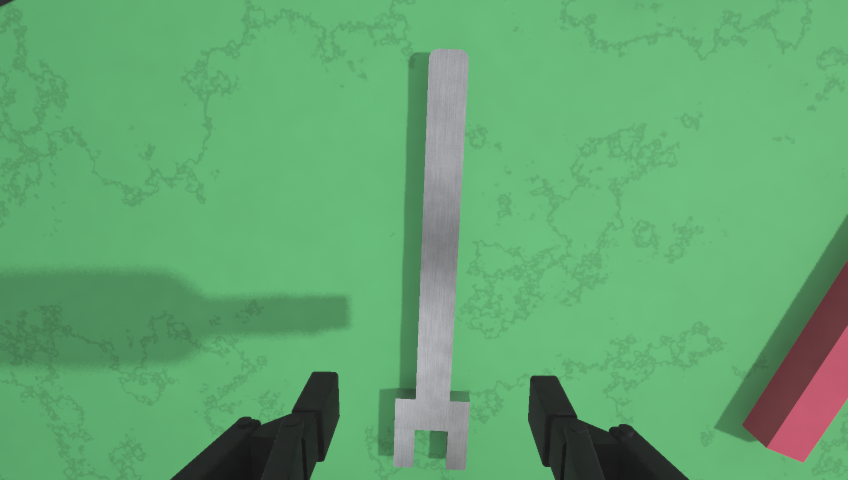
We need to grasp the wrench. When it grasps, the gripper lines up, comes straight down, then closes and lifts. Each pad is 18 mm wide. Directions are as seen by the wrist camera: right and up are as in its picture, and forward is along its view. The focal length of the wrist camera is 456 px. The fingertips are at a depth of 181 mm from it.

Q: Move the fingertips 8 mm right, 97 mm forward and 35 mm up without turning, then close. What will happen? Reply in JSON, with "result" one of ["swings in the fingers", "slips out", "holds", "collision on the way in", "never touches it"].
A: {"result": "holds"}

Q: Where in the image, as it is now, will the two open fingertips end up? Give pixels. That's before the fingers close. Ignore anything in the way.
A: (381, 283) and (504, 285)
